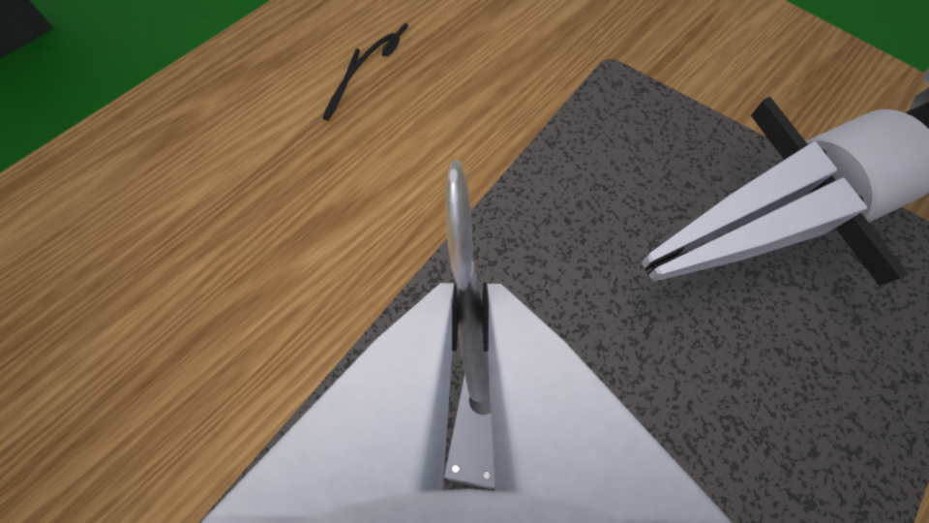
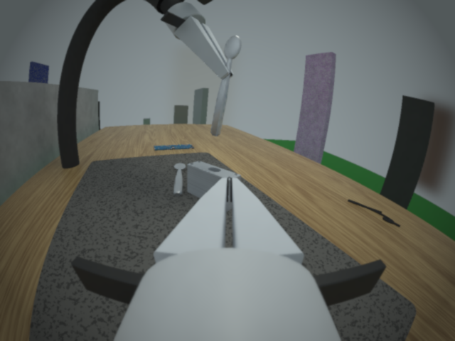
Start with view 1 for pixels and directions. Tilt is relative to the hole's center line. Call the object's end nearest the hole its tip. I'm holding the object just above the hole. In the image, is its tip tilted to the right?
Yes
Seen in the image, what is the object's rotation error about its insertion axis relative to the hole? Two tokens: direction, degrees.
anticlockwise 11
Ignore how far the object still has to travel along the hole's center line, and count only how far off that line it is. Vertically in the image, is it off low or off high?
Low
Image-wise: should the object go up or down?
Up
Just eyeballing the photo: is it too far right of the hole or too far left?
It's too far left.
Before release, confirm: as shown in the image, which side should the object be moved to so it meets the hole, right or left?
Right
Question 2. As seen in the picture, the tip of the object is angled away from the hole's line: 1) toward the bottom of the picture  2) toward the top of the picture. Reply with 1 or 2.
1
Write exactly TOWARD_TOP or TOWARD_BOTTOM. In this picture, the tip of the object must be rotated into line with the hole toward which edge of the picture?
TOWARD_TOP
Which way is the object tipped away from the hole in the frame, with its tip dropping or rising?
dropping
